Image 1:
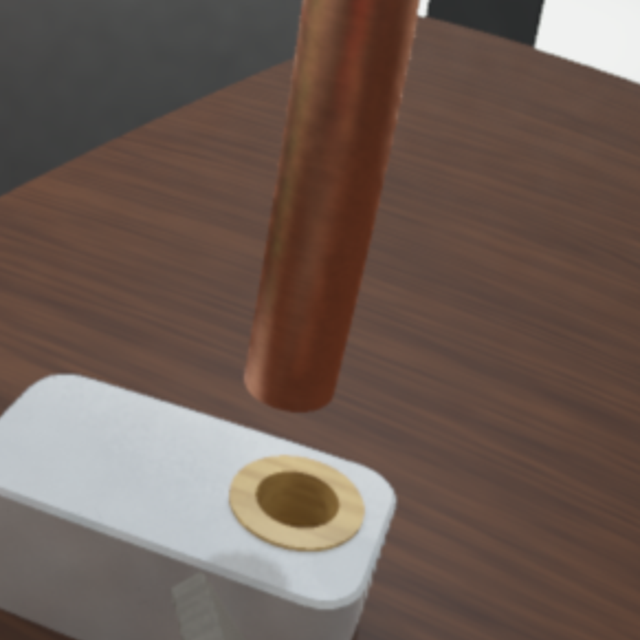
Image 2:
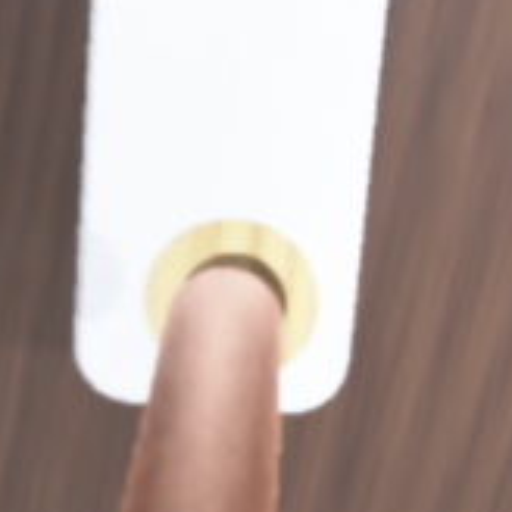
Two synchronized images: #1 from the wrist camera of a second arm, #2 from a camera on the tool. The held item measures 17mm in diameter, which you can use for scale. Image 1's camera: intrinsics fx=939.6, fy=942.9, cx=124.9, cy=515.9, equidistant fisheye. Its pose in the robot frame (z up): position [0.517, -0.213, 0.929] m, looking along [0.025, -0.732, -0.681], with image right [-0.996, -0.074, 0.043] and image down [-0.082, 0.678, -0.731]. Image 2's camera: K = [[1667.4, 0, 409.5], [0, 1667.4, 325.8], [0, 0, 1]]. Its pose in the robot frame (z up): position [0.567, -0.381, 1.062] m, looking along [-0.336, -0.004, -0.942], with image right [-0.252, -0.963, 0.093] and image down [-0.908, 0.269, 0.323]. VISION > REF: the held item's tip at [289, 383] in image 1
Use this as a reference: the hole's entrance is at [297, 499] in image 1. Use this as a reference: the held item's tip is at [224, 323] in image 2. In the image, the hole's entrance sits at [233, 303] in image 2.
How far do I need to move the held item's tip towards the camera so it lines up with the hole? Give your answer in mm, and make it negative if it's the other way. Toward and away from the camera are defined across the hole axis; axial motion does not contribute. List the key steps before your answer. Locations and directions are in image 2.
Image 2: tip at [224, 323], hole at [233, 303]
Image 1: tip at [289, 383], hole at [297, 499]
Let g be the gap along the axis, d the offset away from image 2's camera, and s the offset to the right in image 2
s ≈ -1.3 mm
In image 2 it looks 2.9 mm out along the axis: 0.31 g + 0.95 d + 0.01 s = 2.9
In image 1 it looks 20.4 mm out along the axis: 0.76 g - 0.07 d + 0.64 s = 20.4
Solving: g = 27.4 mm, d = -5.9 mm
Answer: -5.9

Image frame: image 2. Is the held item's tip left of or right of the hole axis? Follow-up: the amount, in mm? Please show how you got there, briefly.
Tip at [224, 323], hole at [233, 303]
Gap along the axis ≈ 27.4 mm
Pushed straight in, it lands at [226, 269]
Its miss has a component of 7.9 px left
Scale that way ≈ 6.25 px/mm
Offset = 7.9 / 6.25 = 1.3 mm
Answer: left, 1.3 mm

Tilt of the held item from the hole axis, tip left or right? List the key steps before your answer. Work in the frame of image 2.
Tip at [224, 323]
50 mm back along its center line: [205, 472]
If it were straight, that would be at [219, 461]
The difference has a component of 14.1 px left
At about 8.62 px/mm, that's 14.1 / 8.62 = 1.6 mm
Its tail end leans asin(1.6 / 50) = 2° that way, so its tip points right
Answer: right

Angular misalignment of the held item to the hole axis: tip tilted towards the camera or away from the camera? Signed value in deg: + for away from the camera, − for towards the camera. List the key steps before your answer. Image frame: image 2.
If it were straight, the held item would be seen about 19° from end-on
It's seen about 20° from end-on
Its tail end leans 20 - 19 = 1° away from the camera, so its tip points towards the camera
Answer: -1

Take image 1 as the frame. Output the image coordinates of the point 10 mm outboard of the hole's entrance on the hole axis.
[305, 460]

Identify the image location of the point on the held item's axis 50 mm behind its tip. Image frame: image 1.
[338, 130]

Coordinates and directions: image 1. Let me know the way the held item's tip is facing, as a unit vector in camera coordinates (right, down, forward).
[-0.06, 0.70, 0.71]

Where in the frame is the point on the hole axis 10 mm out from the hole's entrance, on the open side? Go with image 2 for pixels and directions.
[232, 323]

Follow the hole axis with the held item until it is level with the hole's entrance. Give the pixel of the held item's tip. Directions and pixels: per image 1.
[268, 494]

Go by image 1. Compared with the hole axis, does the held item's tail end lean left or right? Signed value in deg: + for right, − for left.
1

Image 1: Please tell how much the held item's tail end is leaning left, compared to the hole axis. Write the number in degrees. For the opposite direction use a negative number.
-1
